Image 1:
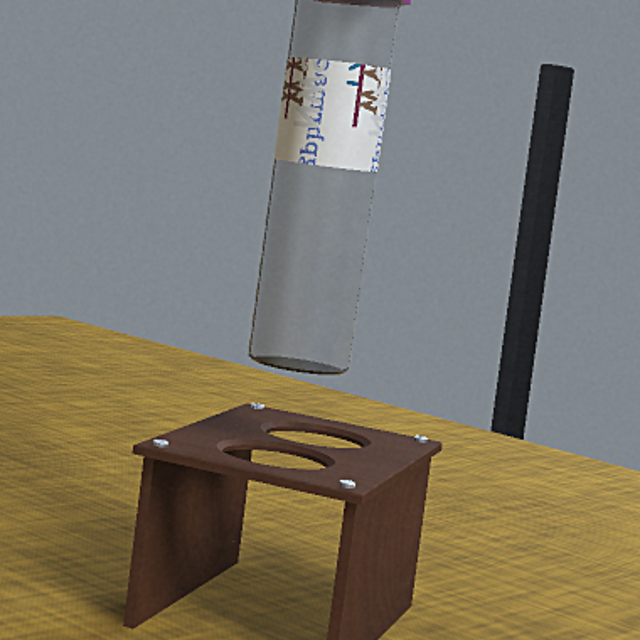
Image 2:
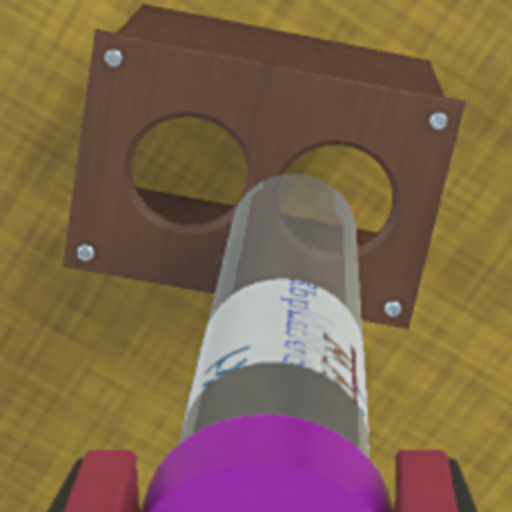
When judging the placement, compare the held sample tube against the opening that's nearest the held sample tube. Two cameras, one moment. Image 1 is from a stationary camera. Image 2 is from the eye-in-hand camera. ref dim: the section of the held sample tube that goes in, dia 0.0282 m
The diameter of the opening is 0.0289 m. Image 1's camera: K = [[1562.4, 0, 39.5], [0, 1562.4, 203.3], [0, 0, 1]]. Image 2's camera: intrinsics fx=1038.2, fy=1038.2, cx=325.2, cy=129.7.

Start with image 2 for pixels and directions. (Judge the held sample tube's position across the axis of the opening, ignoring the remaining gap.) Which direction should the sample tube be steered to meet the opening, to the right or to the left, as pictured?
It should be steered to the right.

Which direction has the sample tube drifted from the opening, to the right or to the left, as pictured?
It has drifted to the left.

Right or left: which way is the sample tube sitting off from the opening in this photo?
left

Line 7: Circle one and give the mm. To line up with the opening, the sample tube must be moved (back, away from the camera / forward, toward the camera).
Back, away from the camera, 1.9 mm

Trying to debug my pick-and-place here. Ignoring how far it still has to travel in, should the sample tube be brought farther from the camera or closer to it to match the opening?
Farther
